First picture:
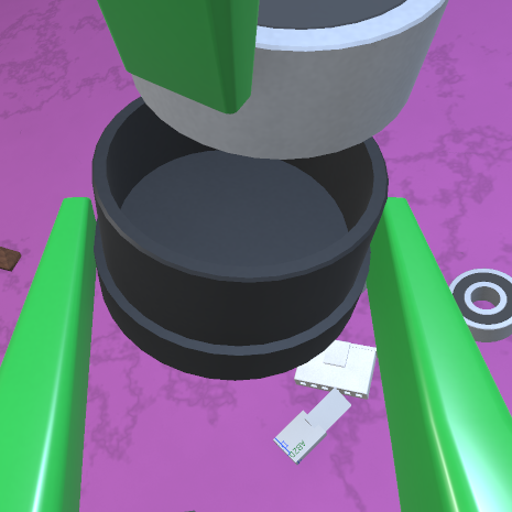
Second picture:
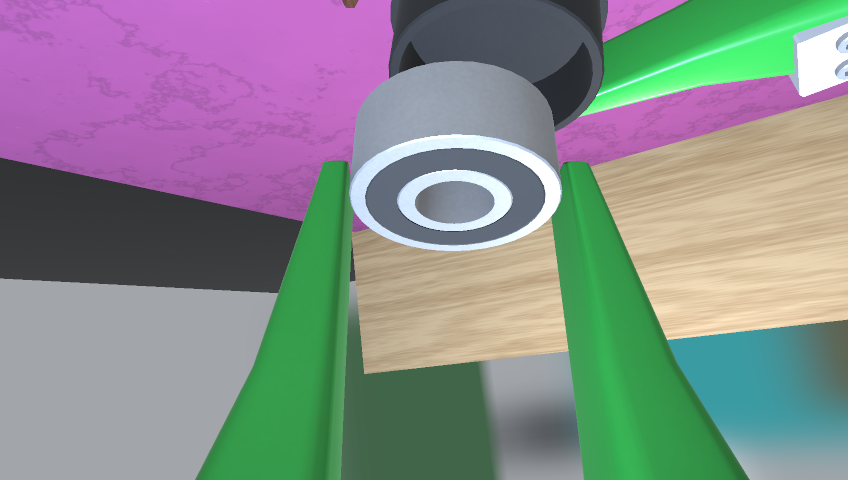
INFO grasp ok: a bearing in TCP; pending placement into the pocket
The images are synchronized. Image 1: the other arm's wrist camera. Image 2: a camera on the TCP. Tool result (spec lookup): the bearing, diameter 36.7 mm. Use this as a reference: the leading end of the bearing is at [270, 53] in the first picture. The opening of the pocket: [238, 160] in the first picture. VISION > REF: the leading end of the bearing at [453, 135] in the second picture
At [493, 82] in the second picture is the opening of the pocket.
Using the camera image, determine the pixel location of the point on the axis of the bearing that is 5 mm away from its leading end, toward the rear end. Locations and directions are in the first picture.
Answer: [275, 19]
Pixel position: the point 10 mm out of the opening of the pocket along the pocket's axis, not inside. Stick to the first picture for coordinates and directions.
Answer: [245, 102]
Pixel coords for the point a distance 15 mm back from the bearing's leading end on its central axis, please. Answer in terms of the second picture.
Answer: [454, 203]
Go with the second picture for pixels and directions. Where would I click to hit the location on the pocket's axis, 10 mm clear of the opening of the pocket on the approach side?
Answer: [491, 123]
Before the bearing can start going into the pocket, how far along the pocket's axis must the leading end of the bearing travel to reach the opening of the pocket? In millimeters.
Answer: 13.1 mm
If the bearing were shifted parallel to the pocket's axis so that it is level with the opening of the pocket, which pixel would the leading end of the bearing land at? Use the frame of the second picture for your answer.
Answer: [458, 82]
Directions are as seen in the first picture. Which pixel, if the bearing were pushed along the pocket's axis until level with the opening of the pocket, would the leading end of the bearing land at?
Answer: [259, 131]
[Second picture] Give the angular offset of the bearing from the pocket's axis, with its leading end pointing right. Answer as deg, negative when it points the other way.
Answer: -4
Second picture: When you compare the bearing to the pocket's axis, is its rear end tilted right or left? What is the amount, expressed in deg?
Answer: Right, 4°
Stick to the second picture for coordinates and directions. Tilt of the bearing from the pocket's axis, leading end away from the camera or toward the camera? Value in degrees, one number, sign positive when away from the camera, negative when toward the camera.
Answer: 2
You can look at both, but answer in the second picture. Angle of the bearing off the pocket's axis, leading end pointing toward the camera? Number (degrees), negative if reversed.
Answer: -2
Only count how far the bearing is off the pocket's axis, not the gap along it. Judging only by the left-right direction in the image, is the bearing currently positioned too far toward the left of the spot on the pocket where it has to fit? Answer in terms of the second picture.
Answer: Yes
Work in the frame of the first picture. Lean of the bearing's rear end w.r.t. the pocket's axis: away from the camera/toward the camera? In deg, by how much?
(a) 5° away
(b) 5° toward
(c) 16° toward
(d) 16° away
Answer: b
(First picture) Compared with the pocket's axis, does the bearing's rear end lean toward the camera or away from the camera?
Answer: Toward
